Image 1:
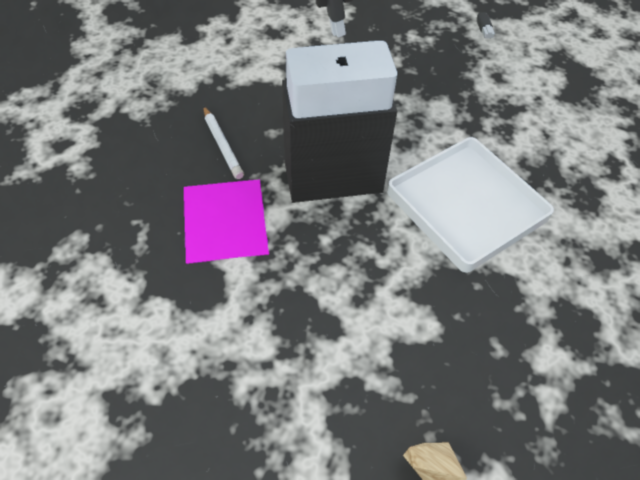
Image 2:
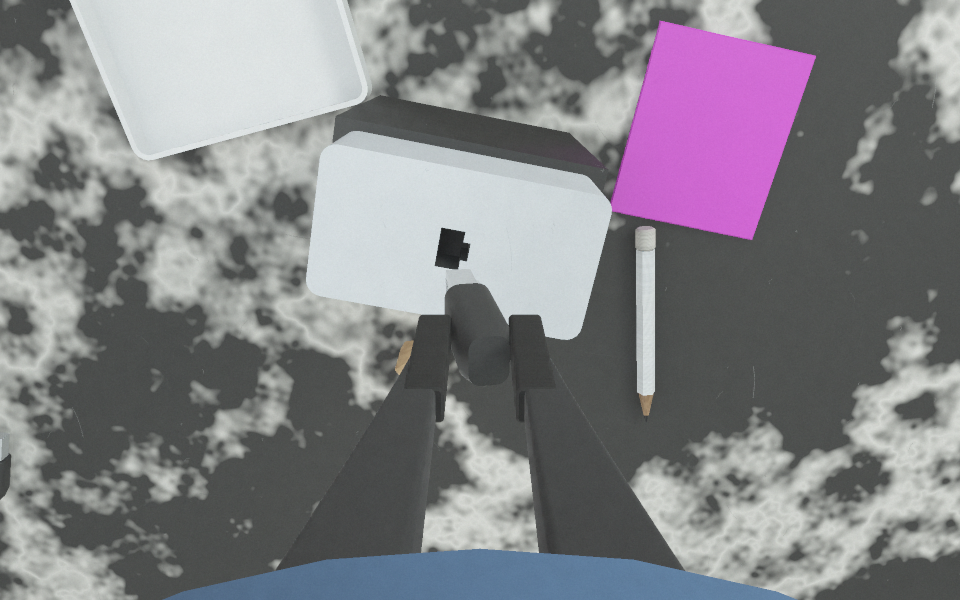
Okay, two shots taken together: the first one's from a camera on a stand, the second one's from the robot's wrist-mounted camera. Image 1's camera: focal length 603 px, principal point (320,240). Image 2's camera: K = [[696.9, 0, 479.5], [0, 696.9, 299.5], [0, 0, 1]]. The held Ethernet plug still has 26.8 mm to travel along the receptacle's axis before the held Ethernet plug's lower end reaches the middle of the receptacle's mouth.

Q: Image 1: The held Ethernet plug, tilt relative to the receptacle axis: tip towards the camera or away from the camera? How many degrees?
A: 2° away

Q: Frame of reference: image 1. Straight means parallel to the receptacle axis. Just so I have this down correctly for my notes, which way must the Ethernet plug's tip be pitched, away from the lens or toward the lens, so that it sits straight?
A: Toward

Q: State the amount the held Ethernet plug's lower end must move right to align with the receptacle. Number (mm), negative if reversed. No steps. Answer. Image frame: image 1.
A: 4

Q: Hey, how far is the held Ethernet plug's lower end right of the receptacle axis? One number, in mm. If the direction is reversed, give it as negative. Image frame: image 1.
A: -4

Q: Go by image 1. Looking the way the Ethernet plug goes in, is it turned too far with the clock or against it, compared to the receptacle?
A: Against it

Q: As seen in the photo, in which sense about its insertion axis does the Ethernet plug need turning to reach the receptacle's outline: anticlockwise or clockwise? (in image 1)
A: clockwise

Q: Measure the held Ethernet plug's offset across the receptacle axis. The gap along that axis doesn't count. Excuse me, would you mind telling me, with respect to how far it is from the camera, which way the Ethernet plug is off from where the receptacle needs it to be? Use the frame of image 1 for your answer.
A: Too far from the camera

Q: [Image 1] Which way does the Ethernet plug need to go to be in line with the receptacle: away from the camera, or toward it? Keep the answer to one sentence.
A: It needs to go toward the camera.

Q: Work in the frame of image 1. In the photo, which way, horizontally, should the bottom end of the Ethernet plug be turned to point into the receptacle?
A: Left

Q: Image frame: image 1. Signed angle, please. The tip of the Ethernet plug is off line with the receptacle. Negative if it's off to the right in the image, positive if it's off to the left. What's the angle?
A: -11°
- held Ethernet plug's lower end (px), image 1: (339,32)
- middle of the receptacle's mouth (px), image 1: (342,61)
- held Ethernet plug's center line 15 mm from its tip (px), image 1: (336,16)
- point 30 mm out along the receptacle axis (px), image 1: (344,30)
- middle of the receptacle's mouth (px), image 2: (449,249)
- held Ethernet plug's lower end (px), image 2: (457,289)
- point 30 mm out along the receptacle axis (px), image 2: (445,279)
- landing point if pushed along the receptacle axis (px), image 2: (460,260)
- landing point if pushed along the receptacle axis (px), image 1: (337,59)

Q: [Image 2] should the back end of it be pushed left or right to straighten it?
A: left
